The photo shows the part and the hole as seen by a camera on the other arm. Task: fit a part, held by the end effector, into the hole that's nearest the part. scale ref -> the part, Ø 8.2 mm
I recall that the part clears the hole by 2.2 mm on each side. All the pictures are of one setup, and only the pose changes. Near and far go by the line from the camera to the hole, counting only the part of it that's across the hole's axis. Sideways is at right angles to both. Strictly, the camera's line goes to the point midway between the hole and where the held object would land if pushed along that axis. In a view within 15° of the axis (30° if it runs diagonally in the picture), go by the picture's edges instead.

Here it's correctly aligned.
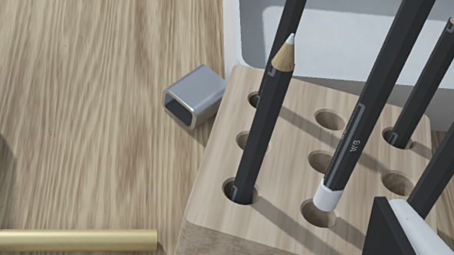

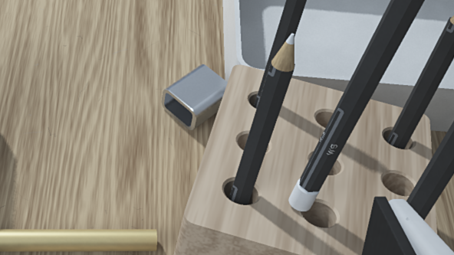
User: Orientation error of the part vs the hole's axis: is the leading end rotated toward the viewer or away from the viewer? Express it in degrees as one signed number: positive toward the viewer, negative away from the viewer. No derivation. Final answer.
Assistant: 0
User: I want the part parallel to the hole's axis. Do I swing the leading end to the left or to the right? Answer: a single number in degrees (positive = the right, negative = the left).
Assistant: +4
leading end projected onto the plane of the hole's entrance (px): (298, 205)
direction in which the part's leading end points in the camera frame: [-0.19, 0.66, 0.72]

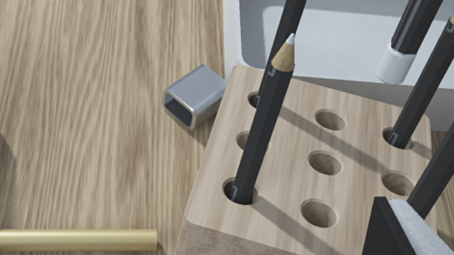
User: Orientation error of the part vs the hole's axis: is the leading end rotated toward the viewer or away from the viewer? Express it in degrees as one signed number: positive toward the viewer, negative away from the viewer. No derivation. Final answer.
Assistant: 0
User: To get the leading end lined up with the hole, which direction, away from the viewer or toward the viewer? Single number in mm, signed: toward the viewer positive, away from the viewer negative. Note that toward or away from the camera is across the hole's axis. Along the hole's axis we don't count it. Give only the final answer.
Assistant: -1.2
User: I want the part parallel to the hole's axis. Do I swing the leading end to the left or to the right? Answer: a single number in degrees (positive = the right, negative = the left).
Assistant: 0
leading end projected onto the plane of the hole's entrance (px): (323, 216)
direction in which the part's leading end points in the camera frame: [-0.14, 0.69, 0.71]

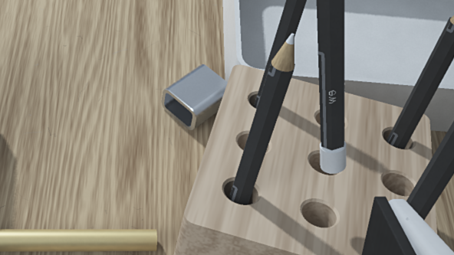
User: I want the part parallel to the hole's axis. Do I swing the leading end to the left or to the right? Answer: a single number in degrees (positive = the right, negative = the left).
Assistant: -19
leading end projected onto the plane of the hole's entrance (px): (313, 211)
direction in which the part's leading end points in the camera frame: [0.19, 0.73, 0.65]

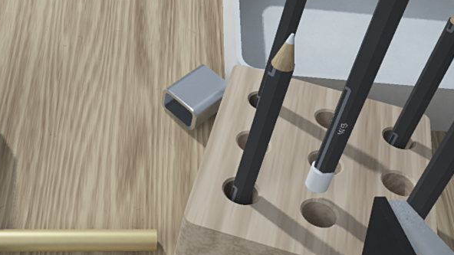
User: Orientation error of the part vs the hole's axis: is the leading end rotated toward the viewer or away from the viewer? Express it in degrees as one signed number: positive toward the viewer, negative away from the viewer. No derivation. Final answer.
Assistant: -2
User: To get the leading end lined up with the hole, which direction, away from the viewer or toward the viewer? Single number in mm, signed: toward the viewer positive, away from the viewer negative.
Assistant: +6.2
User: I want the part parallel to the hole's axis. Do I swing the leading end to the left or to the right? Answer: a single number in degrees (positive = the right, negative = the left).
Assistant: -1
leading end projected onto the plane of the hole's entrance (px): (311, 196)
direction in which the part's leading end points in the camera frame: [-0.11, 0.67, 0.73]

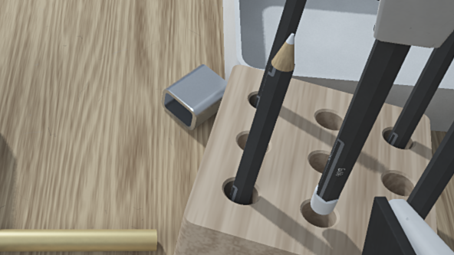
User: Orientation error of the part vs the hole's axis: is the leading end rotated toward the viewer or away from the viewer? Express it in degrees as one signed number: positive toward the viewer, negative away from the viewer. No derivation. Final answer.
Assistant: -21
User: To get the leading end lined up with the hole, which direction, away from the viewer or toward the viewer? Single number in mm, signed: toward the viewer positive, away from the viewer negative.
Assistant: -4.8
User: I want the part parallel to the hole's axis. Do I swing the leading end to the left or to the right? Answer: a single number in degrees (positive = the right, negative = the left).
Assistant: -1
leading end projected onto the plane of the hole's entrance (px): (314, 220)
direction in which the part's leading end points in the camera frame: [0.04, 0.44, 0.90]

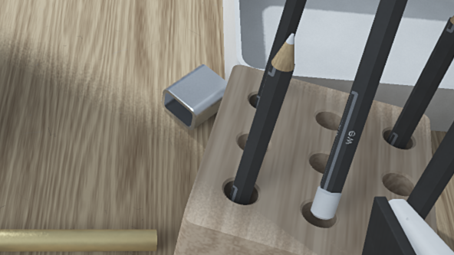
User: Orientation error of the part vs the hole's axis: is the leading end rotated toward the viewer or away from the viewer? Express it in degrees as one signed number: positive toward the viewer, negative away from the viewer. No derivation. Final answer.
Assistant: +19
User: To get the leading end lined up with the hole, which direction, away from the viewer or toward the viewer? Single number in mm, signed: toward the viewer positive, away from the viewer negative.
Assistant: -3.1
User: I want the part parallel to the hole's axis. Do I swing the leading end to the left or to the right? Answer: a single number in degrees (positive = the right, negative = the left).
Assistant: -6
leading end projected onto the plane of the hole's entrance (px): (319, 219)
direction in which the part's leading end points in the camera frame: [-0.19, 0.88, 0.43]
